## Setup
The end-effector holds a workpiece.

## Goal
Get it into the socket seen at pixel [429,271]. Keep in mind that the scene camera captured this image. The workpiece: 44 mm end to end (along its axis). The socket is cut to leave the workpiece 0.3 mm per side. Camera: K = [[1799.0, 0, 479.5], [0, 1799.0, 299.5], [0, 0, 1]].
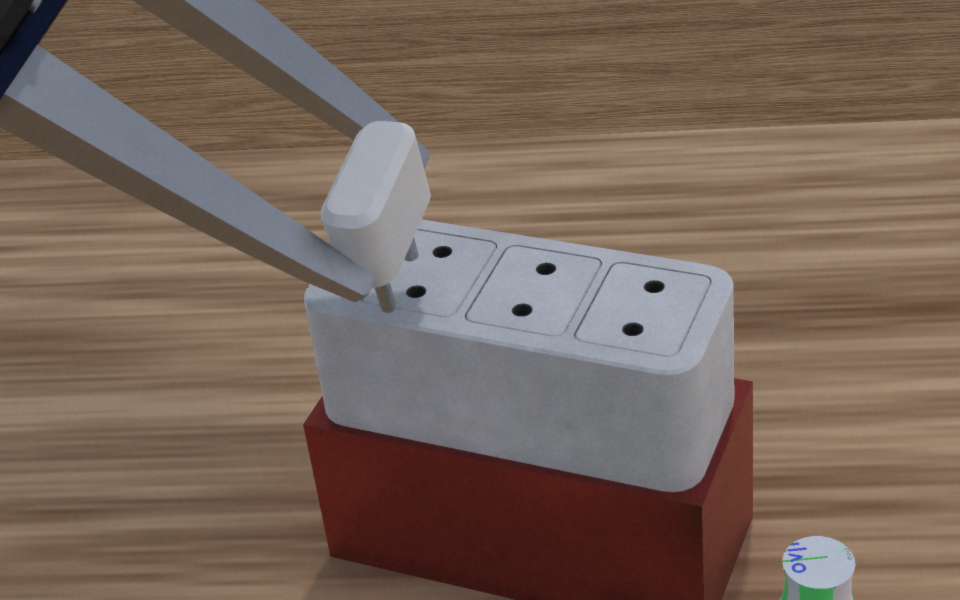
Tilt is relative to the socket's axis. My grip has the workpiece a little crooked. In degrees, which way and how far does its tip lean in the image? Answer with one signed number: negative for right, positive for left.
-5.3°
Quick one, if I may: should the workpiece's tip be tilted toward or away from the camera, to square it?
Toward
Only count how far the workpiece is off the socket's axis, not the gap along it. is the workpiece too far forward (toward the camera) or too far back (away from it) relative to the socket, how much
too far forward, 13.4 mm
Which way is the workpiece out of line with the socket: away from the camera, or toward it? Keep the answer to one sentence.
It is out of line toward the camera.
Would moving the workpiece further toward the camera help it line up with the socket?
No
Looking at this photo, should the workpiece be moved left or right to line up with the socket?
It should be moved right.
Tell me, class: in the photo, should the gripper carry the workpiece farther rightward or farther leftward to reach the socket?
It should carry it farther rightward.
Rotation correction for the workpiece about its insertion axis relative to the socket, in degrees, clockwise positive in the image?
+3.3
